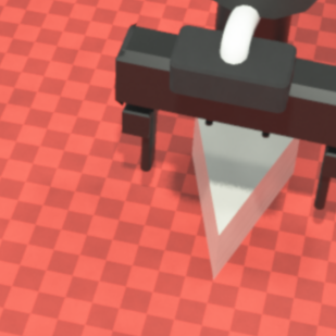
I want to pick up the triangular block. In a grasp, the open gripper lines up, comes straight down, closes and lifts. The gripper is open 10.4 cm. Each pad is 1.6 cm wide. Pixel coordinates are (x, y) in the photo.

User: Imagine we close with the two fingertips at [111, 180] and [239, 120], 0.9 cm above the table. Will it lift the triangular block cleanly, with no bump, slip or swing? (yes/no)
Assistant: no
